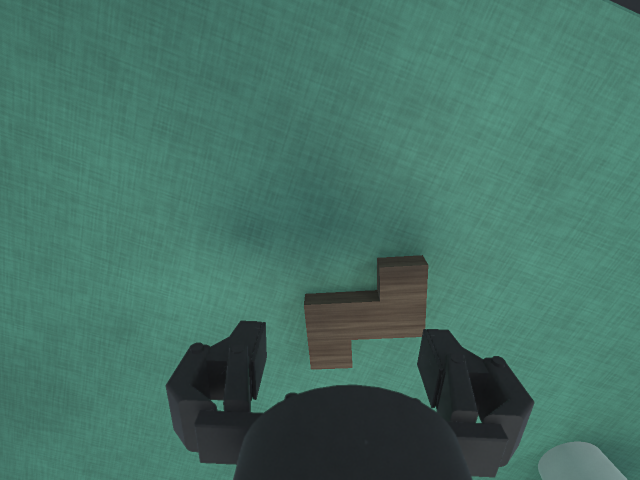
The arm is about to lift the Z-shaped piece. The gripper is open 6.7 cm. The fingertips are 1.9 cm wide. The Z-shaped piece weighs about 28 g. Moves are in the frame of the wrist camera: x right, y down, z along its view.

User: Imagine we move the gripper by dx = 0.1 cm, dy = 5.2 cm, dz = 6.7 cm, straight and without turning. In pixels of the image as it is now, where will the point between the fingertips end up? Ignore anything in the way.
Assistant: (337, 393)

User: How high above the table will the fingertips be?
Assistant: 3.1 cm

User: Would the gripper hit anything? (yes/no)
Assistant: no

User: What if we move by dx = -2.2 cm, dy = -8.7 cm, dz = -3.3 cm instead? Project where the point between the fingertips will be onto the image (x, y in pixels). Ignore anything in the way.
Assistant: (285, 118)

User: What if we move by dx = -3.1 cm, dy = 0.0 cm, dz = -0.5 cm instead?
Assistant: (270, 346)
